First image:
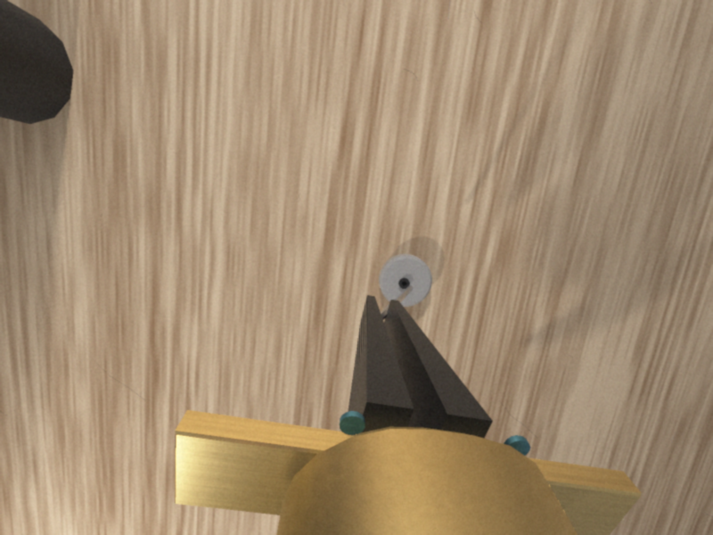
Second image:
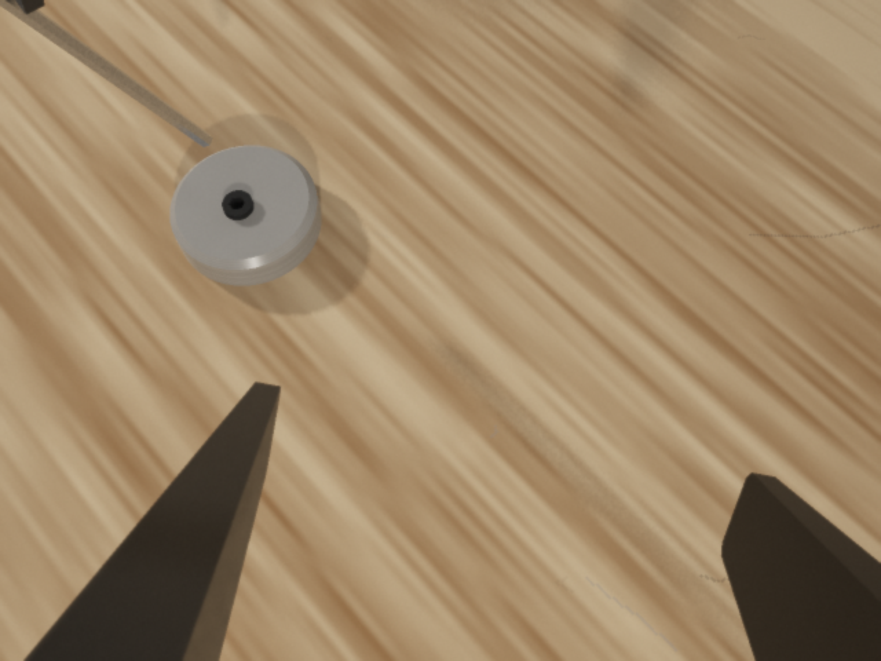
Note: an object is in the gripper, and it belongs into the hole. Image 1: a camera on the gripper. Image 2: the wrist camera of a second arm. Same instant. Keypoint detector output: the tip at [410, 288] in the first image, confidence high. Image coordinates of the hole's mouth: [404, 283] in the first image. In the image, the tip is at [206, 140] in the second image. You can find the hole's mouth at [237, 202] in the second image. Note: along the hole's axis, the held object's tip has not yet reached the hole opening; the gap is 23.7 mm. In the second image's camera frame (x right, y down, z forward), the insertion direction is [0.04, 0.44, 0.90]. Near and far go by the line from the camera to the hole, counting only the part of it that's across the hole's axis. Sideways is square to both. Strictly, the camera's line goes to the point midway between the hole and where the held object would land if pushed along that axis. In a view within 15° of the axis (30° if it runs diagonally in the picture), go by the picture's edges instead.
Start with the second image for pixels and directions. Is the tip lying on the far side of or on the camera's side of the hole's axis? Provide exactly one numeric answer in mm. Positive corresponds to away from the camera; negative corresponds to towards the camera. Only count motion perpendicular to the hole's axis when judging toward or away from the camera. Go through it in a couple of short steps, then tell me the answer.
The second image: tip at [206, 140], hole at [237, 202]
The first image: tip at [410, 288], hole at [404, 283]
Let g be the gap along the axis, d the offset away from the second image's camera, and s the offset to the right in the second image
s ≈ -1.3 mm
In the second image it looks 16.2 mm out along the axis: 0.59 g + 0.81 d = 16.2
In the first image it looks 1.8 mm across the axis (right is positive): 0.87 d + 0.49 s = 1.8
Solving: g = 23.6 mm, d = 2.8 mm
So: 2.8
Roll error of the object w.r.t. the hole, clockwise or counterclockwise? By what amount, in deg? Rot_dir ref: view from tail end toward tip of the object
Unclear from this view: probably between 21° clockwise and 7° counterclockwise. I'd look again from closer, or from another side.
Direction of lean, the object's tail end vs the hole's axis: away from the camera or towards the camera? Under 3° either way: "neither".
Towards
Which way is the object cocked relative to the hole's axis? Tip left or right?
Right
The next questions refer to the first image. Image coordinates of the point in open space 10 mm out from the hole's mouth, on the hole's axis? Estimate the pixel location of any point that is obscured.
[406, 287]
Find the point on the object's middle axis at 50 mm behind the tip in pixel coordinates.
[392, 305]
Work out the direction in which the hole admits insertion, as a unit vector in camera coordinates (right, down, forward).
[-0.02, -0.19, 0.98]
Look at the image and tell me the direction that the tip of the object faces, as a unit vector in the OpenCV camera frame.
[0.34, -0.12, 0.93]
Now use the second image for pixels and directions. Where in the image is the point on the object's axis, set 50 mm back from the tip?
[69, 43]
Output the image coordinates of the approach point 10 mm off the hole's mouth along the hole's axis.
[228, 180]
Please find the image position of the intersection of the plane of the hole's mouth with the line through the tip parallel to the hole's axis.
[229, 196]
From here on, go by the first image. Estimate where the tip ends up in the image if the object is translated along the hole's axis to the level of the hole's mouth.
[404, 279]
